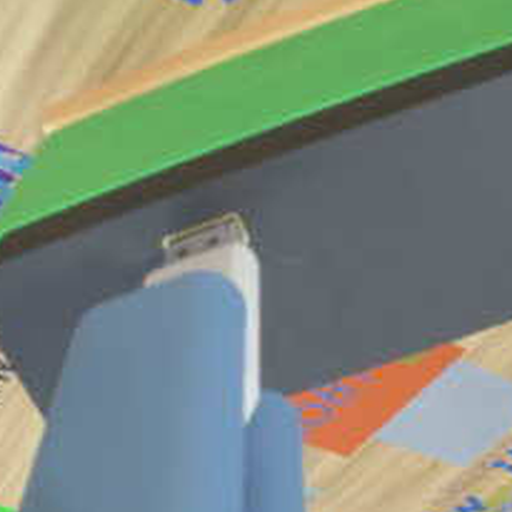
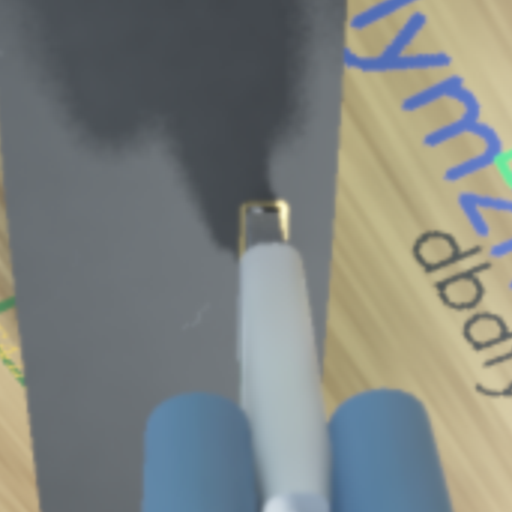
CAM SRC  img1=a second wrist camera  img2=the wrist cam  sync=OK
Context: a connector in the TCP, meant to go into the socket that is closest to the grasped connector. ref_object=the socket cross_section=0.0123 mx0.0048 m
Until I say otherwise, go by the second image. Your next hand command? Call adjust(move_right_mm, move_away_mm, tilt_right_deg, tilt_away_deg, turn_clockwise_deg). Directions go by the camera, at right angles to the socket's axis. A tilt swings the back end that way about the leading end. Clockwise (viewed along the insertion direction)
adjust(0.0, 0.0, 0, 0, 0)
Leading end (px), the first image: (205, 244)
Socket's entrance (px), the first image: (205, 241)
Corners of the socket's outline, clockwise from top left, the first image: (166, 241), (234, 216), (245, 240), (177, 265)
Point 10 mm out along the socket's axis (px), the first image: (202, 267)
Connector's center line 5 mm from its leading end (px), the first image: (203, 257)
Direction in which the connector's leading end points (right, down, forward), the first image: [-0.03, -0.47, 0.88]
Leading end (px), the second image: (263, 249)
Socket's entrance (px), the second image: (262, 245)
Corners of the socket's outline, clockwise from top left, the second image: (245, 206), (281, 206), (278, 282), (244, 282)
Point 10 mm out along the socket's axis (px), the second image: (267, 287)
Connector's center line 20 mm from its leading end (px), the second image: (273, 340)
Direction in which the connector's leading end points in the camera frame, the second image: [0.00, -0.41, 0.91]
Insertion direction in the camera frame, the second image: [0.00, -0.42, 0.91]
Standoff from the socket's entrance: 1 mm
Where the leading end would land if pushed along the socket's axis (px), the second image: (262, 245)
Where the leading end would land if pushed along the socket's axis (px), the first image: (205, 241)
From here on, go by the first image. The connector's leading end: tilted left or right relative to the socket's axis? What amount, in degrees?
0 degrees
